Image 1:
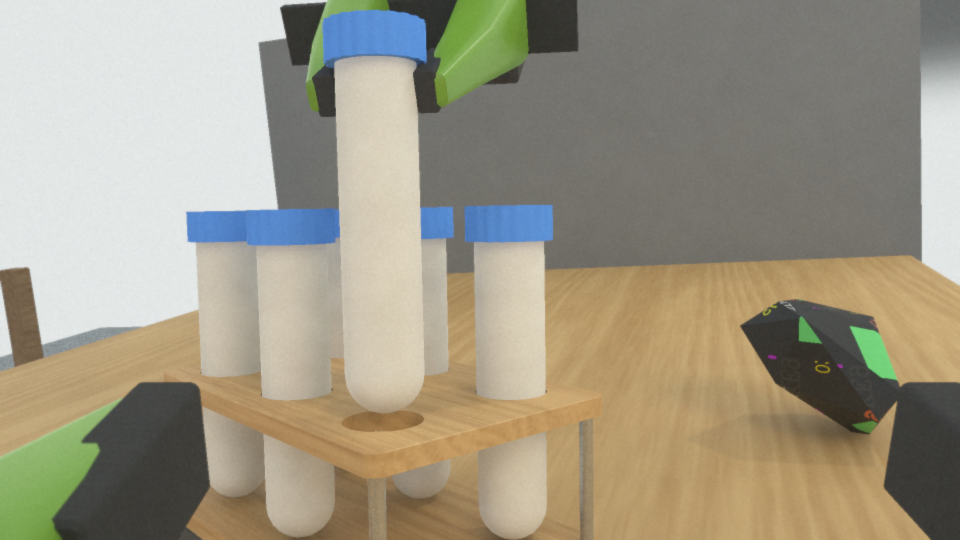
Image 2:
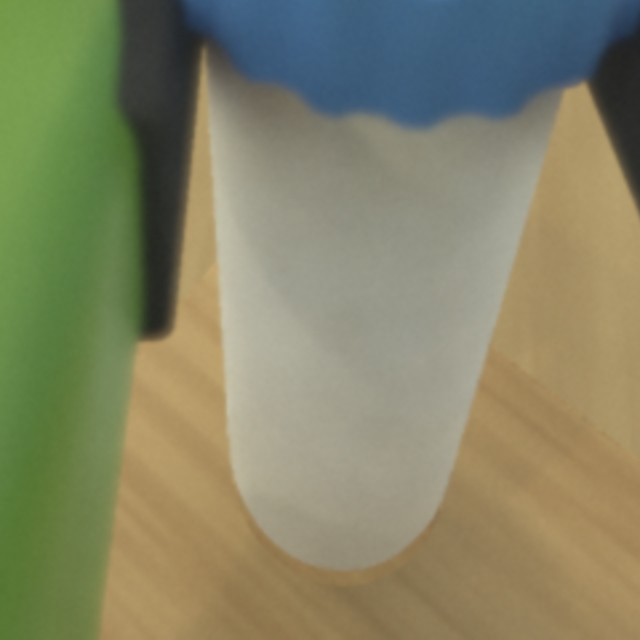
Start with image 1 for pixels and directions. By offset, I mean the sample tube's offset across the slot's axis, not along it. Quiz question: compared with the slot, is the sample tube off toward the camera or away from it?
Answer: Away from it
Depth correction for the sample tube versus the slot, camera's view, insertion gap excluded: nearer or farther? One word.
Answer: nearer
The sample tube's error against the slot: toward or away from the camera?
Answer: Away
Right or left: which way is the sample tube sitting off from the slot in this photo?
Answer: right
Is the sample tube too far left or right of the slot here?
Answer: right
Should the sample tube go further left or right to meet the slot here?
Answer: left
